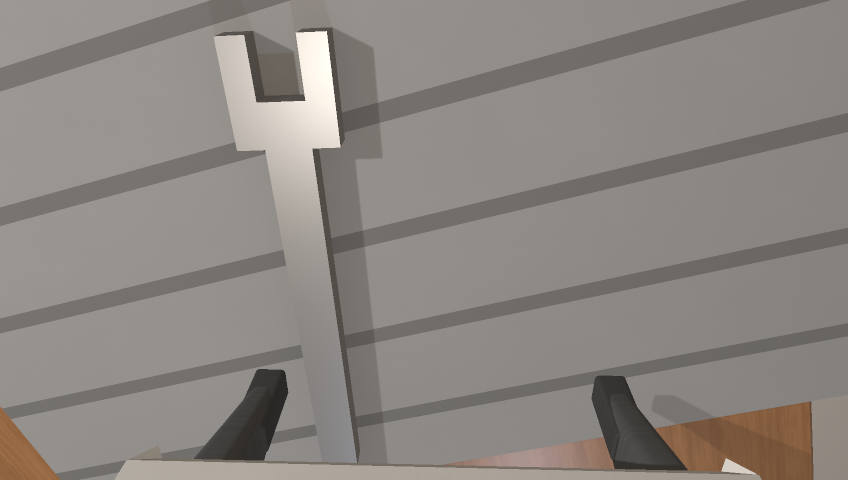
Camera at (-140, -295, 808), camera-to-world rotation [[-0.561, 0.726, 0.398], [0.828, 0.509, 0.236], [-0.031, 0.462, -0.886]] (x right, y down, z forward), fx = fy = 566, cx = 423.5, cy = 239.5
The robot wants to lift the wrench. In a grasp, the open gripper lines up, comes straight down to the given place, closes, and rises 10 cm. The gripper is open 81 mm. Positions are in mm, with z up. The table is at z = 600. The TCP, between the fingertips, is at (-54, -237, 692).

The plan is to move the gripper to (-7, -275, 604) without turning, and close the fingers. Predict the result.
It's held firmly, and lifts cleanly.
